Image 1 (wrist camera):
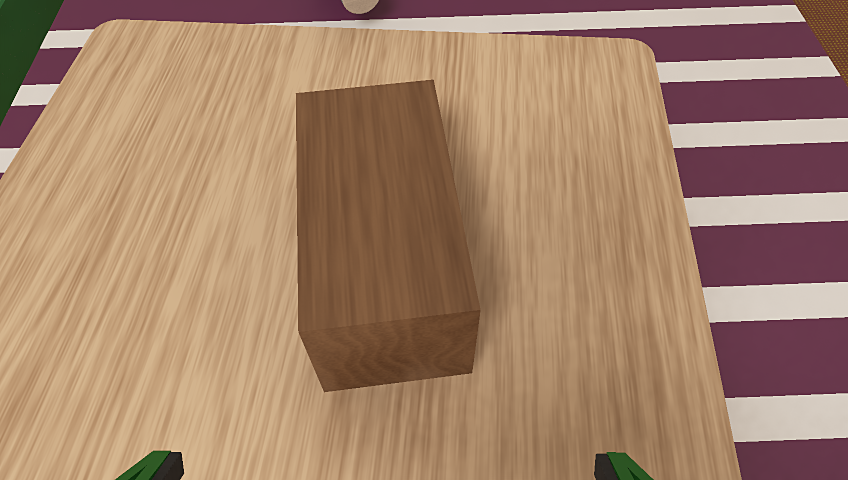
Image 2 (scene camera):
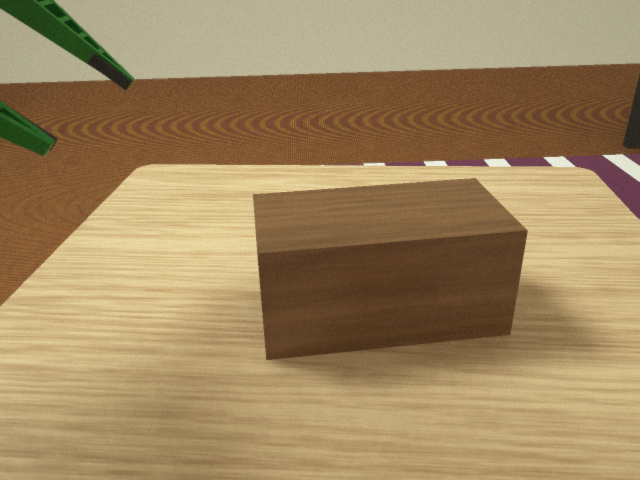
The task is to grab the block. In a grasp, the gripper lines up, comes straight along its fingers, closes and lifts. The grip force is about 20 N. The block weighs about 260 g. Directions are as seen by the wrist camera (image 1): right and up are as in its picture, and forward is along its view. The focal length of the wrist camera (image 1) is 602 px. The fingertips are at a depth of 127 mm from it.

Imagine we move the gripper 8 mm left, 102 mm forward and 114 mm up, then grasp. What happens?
The fingers miss it, and close on air.
